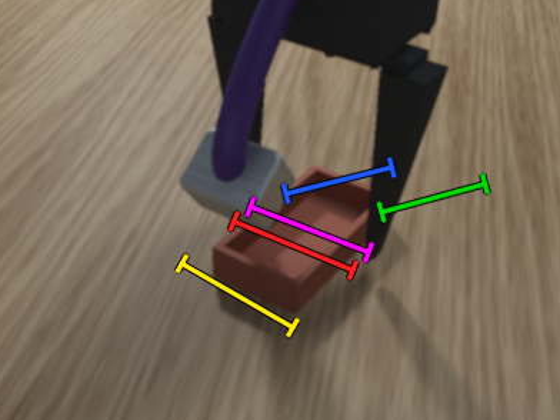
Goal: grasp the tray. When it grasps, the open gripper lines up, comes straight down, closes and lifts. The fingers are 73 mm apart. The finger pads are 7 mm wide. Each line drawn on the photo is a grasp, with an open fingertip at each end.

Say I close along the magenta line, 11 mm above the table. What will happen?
It's held firmly, and lifts cleanly.
